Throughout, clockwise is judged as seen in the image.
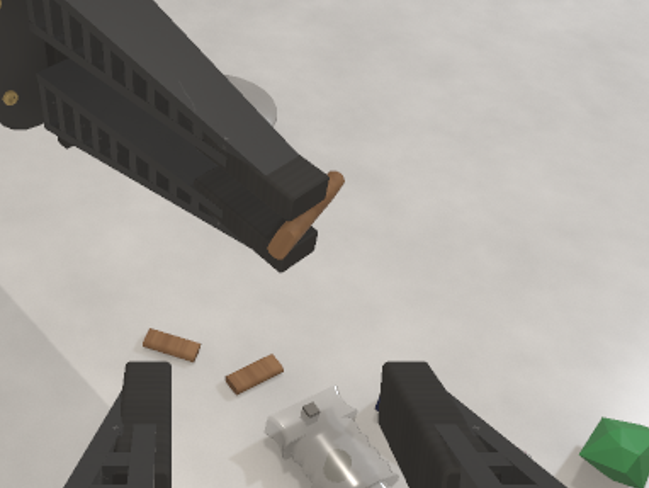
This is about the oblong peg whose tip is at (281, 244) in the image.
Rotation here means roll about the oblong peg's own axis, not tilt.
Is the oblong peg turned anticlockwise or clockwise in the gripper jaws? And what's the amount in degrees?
Clockwise, 15.6 degrees
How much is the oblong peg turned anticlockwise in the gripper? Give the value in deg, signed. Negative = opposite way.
-15.6
